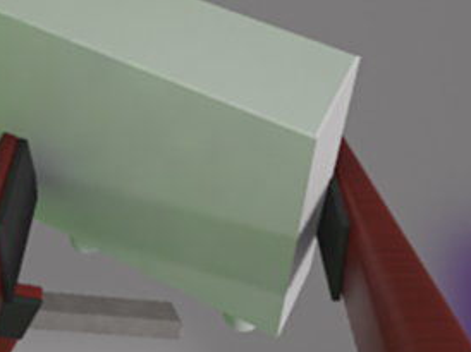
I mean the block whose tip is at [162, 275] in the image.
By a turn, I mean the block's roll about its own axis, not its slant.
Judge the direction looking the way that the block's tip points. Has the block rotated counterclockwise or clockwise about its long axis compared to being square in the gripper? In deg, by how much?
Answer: 29° clockwise
